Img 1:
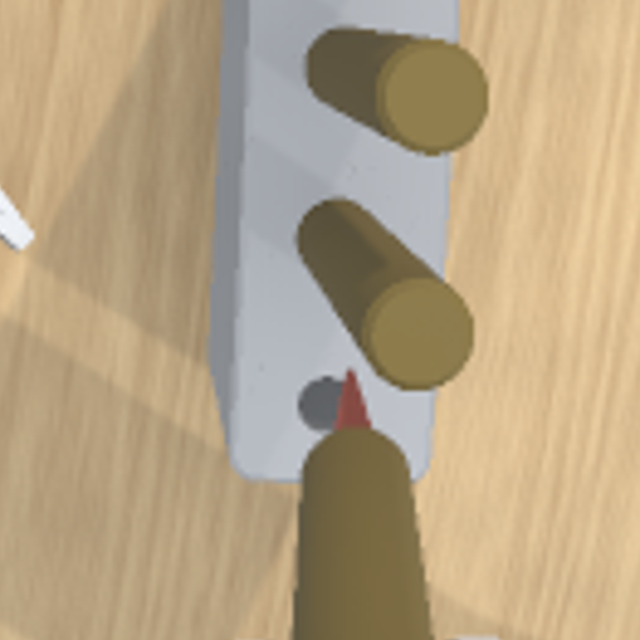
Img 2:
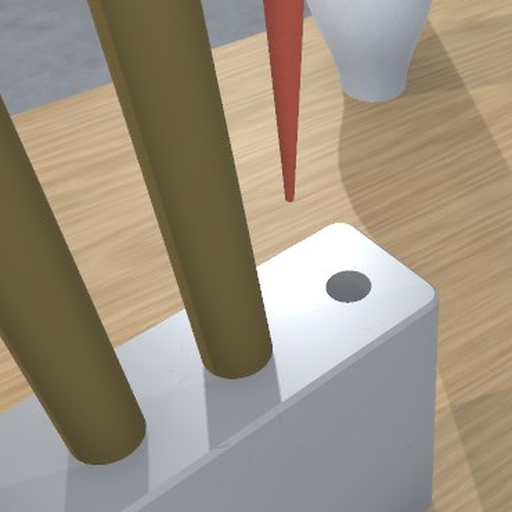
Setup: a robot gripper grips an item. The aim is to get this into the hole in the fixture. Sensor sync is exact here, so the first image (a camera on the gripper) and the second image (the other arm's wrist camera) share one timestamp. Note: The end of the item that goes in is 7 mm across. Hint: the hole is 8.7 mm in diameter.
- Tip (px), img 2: (289, 199)
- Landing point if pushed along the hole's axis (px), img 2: (306, 313)
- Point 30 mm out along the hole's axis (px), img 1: (349, 453)
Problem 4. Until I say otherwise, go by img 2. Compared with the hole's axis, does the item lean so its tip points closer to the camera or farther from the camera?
Farther
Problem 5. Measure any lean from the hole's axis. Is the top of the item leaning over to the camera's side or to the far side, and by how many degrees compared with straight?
To the camera's side, 3 degrees.
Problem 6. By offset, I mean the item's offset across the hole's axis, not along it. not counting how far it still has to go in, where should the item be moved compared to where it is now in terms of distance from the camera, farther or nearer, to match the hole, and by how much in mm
farther, 5.9 mm
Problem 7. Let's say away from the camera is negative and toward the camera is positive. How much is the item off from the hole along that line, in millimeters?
+5.9 mm
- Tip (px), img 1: (350, 374)
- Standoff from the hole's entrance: 0.0260 m
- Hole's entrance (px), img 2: (348, 286)
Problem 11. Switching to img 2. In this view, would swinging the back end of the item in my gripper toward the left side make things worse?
No
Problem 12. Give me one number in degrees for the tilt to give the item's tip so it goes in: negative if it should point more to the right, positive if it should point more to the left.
-5°
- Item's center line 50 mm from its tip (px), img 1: (355, 482)
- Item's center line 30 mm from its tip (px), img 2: (284, 18)
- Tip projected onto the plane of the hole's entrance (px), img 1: (329, 338)
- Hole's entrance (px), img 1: (326, 405)
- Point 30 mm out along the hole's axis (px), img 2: (336, 151)
